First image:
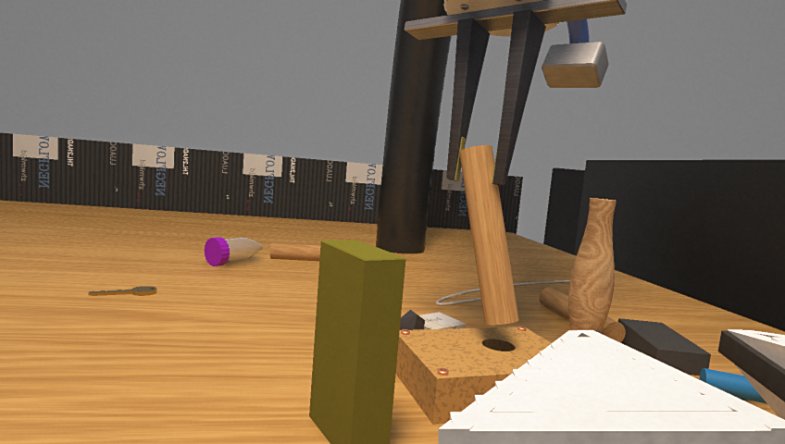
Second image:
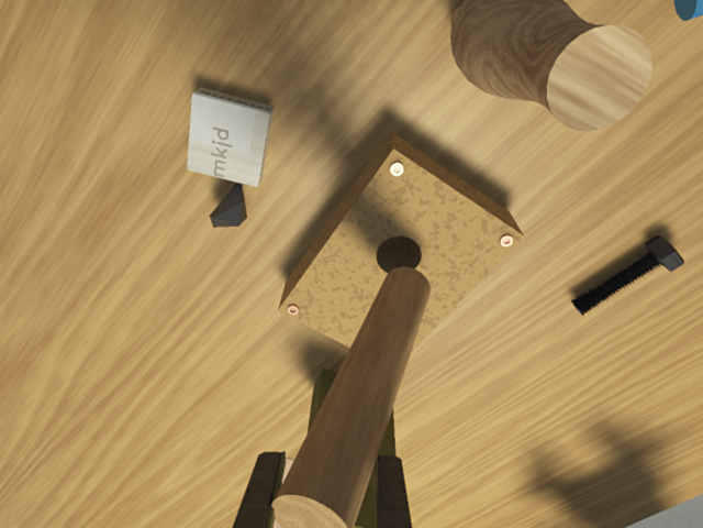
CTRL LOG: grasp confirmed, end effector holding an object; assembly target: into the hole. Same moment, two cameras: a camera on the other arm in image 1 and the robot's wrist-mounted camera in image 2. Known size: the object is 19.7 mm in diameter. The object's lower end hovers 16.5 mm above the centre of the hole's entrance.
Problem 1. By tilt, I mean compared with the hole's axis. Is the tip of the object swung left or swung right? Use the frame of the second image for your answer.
It's swung right.

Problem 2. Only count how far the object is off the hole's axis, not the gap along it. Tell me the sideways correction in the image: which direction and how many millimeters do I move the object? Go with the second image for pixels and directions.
Left, 2.0 mm

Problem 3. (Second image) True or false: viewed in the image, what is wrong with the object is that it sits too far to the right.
True

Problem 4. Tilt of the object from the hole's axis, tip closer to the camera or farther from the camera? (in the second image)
farther

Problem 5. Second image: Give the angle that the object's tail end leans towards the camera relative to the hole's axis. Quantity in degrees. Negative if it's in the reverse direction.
3

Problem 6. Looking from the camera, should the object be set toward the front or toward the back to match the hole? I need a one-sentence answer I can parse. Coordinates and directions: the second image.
It should be set toward the front.

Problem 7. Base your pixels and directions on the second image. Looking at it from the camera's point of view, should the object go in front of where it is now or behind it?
front
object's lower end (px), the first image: (501, 321)
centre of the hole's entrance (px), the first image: (498, 345)
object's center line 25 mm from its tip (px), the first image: (495, 279)
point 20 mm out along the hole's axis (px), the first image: (502, 313)
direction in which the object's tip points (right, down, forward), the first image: [0.14, 0.99, -0.08]
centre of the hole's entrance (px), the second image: (398, 256)
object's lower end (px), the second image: (407, 287)
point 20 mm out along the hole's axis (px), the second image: (401, 281)
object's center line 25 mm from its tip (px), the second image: (392, 323)
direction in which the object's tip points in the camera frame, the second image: [0.32, -0.49, 0.81]
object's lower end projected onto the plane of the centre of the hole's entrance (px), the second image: (404, 266)
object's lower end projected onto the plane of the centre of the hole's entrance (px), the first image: (498, 348)

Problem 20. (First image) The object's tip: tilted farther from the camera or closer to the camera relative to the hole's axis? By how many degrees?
8° closer

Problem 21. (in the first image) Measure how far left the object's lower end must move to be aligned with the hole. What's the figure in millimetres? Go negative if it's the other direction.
0.4

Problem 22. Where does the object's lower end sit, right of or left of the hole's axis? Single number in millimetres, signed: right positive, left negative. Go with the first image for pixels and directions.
0.4
